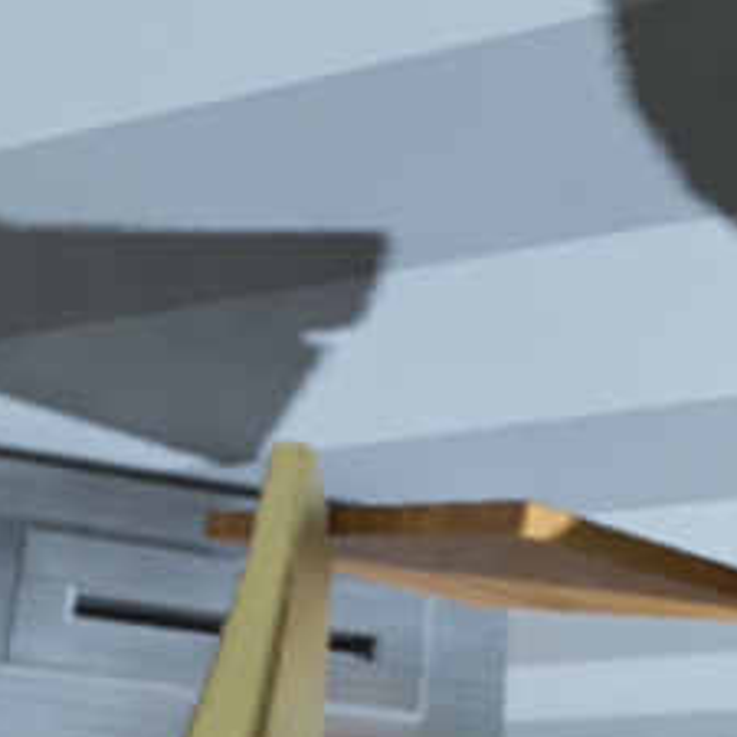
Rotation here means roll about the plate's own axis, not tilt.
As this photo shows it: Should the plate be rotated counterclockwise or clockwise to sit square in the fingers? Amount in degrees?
14° counterclockwise

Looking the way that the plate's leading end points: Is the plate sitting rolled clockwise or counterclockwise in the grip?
Clockwise

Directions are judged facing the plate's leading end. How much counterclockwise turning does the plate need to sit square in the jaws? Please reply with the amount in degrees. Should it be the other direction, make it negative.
-14
